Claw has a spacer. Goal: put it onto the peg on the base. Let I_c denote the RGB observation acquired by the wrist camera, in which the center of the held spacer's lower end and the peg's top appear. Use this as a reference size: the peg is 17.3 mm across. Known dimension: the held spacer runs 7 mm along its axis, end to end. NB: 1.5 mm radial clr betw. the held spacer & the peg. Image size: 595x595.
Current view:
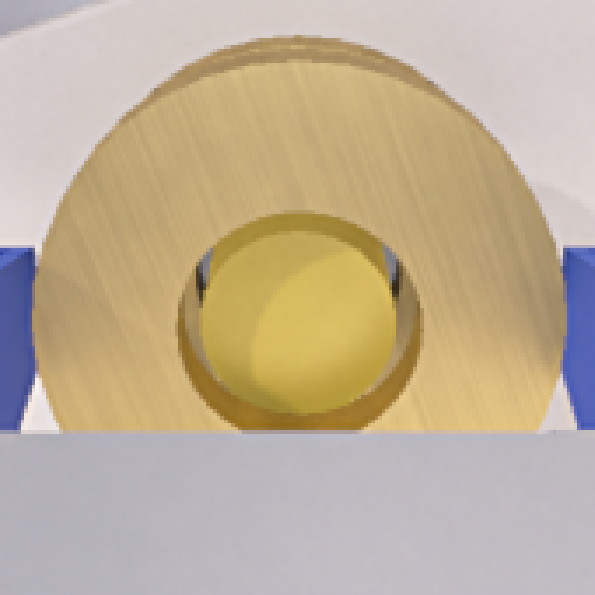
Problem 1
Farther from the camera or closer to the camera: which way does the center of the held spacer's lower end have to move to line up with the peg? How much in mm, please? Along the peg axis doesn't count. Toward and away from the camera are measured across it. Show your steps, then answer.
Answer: Leading end at [299, 305], peg at [298, 326]
Gap along the axis ≈ 1.8 mm
Pushed straight on, it lands at [299, 299]
Its miss has a component of 26.9 px closer to the camera
Scale that way ≈ 10.8 px/mm
Offset = 26.9 / 10.8 = 2.5 mm
Final answer: farther, 2.5 mm
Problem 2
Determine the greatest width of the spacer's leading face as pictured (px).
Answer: 507 px
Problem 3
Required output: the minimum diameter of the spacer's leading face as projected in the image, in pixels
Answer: 484 px
